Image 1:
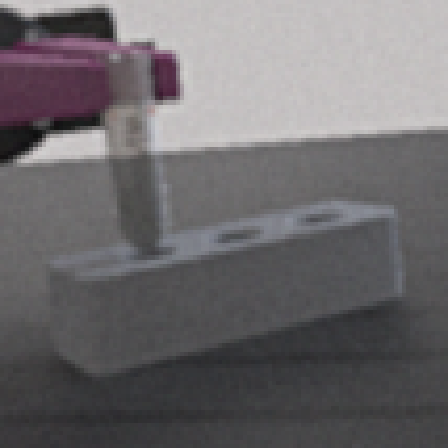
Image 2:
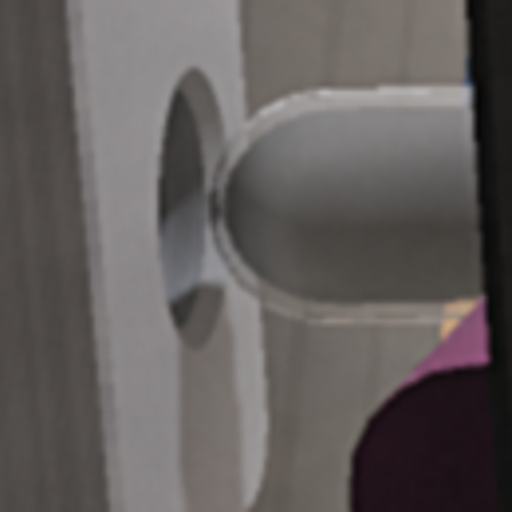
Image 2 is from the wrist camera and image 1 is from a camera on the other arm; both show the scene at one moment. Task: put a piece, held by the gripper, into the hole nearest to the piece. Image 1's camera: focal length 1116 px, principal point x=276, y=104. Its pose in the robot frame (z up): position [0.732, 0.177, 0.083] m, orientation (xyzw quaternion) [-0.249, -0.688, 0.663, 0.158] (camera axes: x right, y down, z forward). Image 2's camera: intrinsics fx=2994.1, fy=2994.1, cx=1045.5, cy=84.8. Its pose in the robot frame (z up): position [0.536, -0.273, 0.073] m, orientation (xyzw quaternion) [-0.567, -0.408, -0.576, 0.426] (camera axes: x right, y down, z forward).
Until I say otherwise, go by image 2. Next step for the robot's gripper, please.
It's lined up and straight, so push it straight in.
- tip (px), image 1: x=145, y=250
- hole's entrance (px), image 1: x=145, y=254
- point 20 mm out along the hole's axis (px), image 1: x=136, y=182
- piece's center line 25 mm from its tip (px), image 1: x=134, y=160
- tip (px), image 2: x=213, y=208
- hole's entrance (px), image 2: x=196, y=209
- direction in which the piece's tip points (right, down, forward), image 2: [-1.00, 0.02, -0.03]
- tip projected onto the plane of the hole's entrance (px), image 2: x=196, y=208
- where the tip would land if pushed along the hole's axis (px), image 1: x=145, y=254
